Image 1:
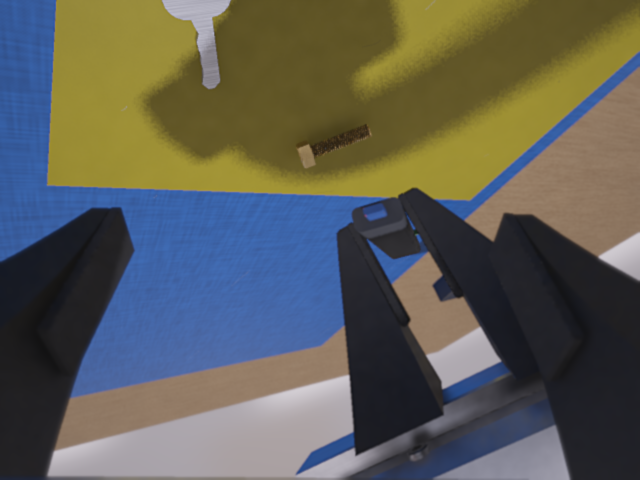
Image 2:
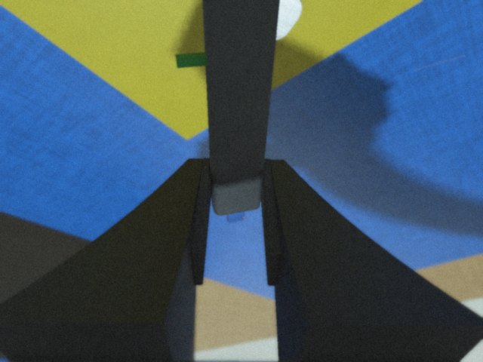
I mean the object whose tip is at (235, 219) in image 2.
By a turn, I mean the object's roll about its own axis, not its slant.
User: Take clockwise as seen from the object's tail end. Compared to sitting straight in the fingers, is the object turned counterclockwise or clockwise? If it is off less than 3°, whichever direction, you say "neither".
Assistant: counterclockwise
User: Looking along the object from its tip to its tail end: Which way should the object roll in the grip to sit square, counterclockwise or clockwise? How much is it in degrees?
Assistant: counterclockwise, 14°
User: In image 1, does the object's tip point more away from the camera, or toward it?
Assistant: toward
